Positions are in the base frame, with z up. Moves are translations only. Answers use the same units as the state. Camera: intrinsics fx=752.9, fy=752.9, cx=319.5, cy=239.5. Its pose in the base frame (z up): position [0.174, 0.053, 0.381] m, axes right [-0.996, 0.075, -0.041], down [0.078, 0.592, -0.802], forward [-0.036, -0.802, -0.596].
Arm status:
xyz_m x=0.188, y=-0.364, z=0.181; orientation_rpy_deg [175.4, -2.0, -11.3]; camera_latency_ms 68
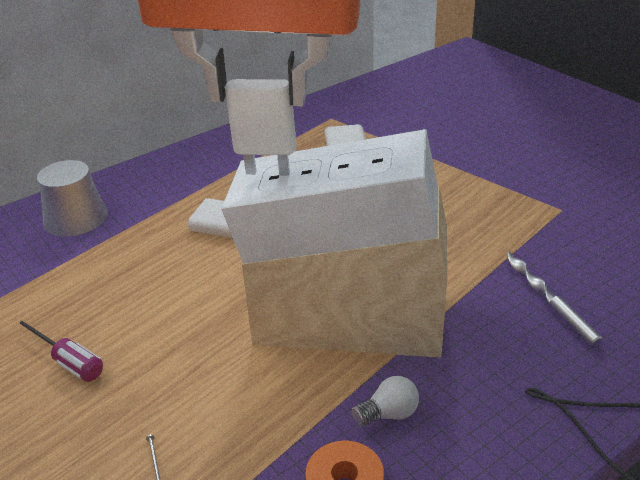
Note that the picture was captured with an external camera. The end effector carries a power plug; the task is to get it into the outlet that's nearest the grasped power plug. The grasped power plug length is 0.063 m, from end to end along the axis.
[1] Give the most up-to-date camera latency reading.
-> 68 ms
